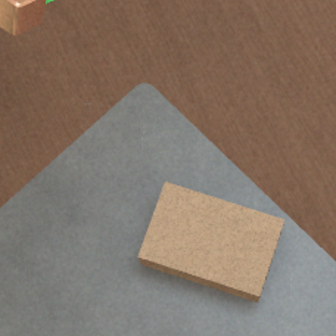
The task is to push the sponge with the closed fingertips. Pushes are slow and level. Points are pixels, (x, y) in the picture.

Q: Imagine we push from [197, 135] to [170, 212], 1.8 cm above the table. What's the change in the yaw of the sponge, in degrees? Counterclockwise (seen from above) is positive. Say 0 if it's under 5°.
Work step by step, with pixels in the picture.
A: In the picture, it goes mostly down.
The center of mass is at [211, 242].
The push's line passes left of the center of mass.
Pushing down, left of the center of mass, turns it counterclockwise.
Answer: 19
